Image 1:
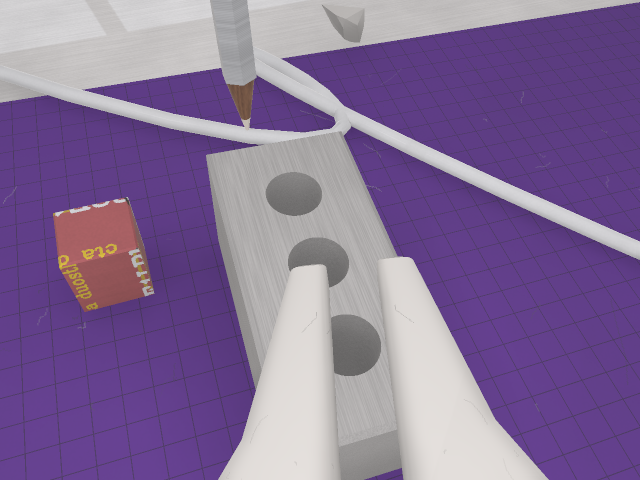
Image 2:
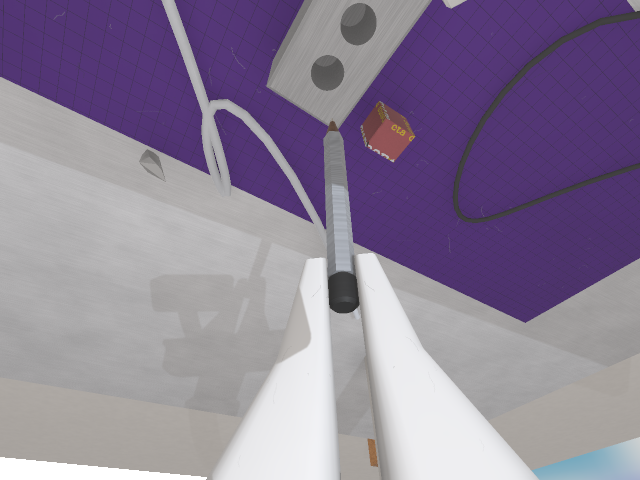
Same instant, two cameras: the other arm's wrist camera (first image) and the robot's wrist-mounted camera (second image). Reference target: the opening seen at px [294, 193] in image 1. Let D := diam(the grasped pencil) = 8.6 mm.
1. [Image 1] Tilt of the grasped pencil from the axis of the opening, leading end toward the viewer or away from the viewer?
toward
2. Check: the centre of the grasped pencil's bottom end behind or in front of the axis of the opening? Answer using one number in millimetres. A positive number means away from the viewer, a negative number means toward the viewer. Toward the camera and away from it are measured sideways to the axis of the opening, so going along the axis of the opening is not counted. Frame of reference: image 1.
9.2
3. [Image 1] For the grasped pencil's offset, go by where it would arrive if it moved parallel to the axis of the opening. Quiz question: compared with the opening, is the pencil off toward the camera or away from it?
Away from it
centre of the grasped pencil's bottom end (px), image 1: (247, 129)
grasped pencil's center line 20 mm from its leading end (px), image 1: (237, 63)
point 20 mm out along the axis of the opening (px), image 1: (295, 142)
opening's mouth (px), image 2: (327, 73)
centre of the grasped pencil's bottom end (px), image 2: (332, 118)
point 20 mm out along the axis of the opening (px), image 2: (329, 88)
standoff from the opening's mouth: 15.6 mm
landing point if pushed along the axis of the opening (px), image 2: (330, 106)
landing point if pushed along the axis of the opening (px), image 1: (249, 168)
